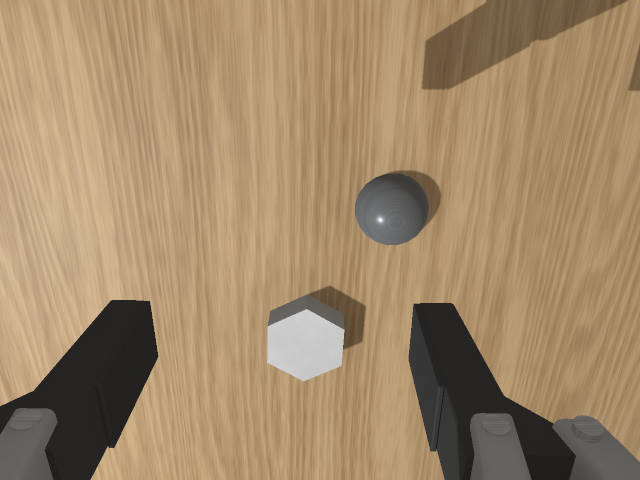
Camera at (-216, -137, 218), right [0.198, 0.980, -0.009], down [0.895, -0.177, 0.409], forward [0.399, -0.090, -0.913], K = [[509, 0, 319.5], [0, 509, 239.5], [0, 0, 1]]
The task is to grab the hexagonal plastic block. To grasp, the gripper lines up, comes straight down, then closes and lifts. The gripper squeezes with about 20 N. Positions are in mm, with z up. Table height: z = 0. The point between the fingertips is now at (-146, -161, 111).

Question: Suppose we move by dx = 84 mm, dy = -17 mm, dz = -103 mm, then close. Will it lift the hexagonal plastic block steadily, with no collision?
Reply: Yes.

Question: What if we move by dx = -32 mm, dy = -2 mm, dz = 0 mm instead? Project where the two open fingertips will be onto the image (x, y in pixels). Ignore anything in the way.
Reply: (100, 214) and (384, 216)

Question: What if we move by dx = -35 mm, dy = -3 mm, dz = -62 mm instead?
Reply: (168, 140) and (359, 141)

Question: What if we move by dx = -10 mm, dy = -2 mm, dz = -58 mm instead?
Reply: (189, 211) and (374, 213)

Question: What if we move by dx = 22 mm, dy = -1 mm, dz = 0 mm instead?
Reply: (179, 396) and (419, 399)
